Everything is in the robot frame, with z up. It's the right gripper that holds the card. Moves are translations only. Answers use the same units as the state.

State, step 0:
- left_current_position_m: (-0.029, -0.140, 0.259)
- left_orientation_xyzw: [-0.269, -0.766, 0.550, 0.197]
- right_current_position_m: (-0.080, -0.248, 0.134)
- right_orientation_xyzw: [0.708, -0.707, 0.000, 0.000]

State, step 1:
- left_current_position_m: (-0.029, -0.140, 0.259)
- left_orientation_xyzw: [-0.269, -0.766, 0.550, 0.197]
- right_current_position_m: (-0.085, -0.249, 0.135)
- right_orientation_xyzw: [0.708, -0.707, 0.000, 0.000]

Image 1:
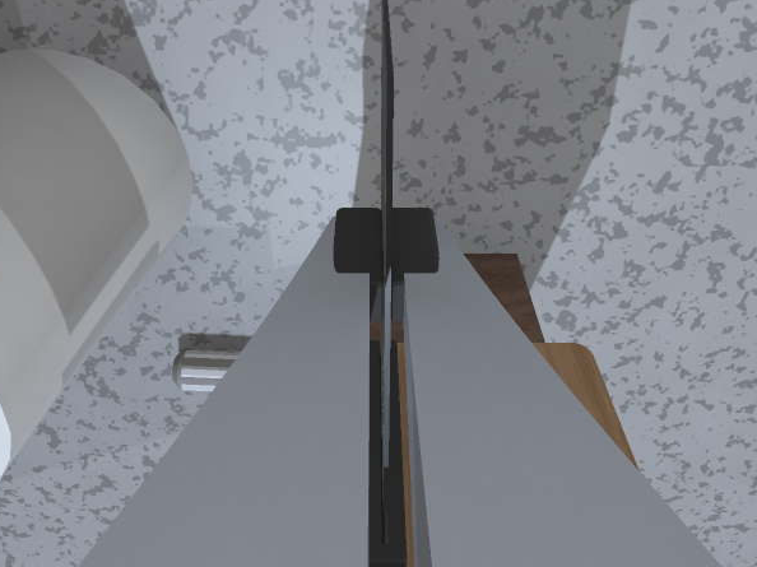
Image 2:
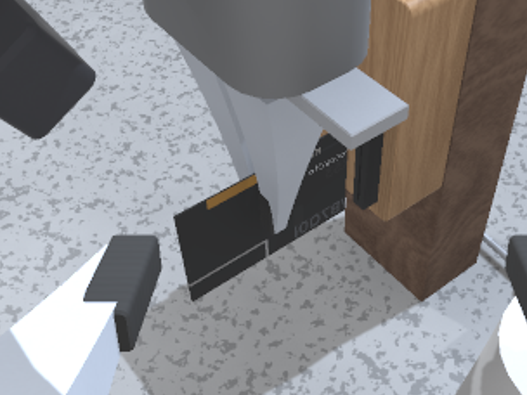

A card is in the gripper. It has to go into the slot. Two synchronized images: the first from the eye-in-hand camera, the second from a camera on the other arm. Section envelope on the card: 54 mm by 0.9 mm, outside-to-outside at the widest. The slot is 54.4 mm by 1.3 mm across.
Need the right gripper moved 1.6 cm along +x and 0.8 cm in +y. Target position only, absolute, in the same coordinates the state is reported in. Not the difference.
(-0.069, -0.241, 0.135)
